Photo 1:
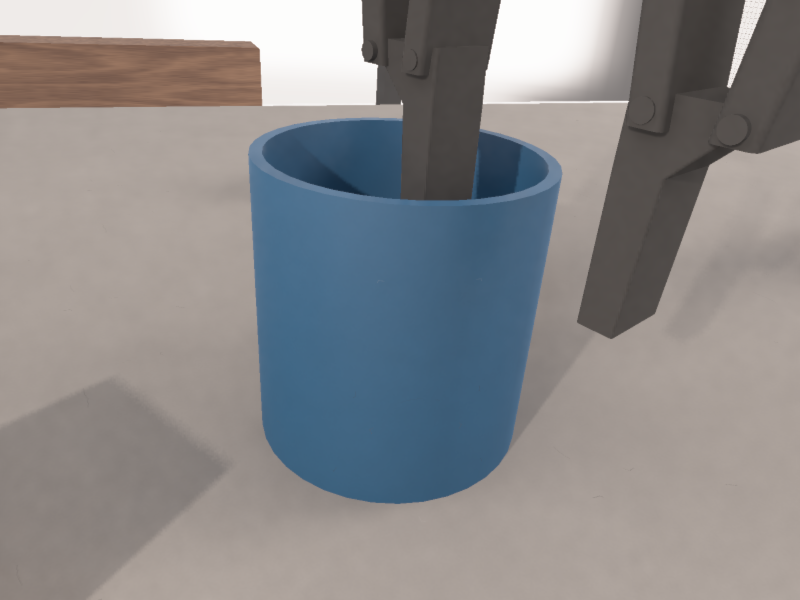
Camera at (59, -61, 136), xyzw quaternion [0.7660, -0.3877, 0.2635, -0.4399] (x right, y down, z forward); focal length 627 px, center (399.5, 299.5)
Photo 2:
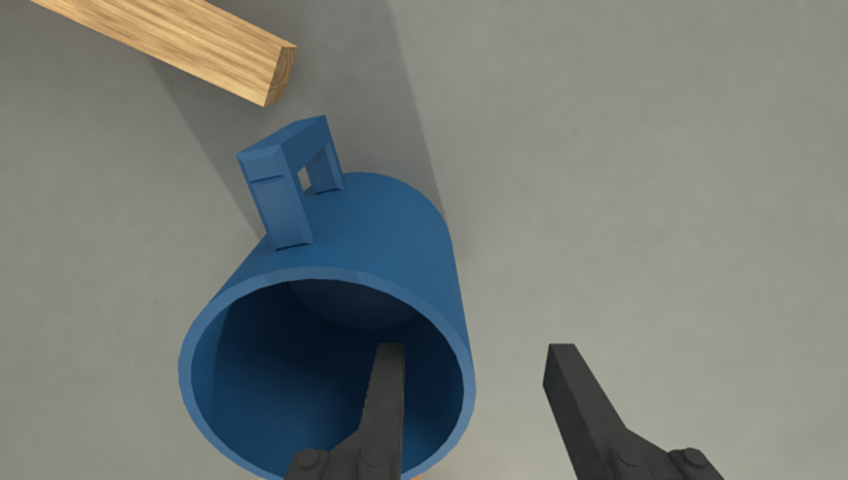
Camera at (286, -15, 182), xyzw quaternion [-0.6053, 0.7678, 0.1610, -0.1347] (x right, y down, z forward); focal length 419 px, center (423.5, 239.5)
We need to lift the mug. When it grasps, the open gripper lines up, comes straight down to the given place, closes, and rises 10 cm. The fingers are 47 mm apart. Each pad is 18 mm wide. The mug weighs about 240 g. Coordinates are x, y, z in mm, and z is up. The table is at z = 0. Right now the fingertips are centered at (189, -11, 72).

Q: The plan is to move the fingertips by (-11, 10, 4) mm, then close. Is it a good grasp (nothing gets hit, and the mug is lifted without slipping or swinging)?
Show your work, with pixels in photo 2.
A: Open fingertips: (383, 405) and (522, 405)
Their height above the table: 76 mm
Way in: clear.
The fingers overlap it by 13 mm from their tips.
Width at the pads: 10 mm
Once gripped, the pads press on it head-on.
Weight: about 240 g
Center of mass: (350, 287), 44 mm horizontally from the middle of where it's gripped
The pads can hold that.
Answer: Yes.

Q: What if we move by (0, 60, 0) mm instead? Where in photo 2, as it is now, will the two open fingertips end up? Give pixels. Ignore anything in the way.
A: (236, 398) and (373, 398)

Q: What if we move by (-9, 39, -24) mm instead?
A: (317, 361) and (434, 361)

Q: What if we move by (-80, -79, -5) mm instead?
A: (643, 472) and (758, 472)

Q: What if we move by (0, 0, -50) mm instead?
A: (408, 287) and (514, 287)

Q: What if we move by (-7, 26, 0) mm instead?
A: (335, 394) and (472, 394)

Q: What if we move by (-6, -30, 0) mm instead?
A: (498, 362) and (638, 362)

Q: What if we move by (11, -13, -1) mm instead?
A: (434, 327) and (579, 328)

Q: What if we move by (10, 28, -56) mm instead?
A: (342, 274) and (447, 274)
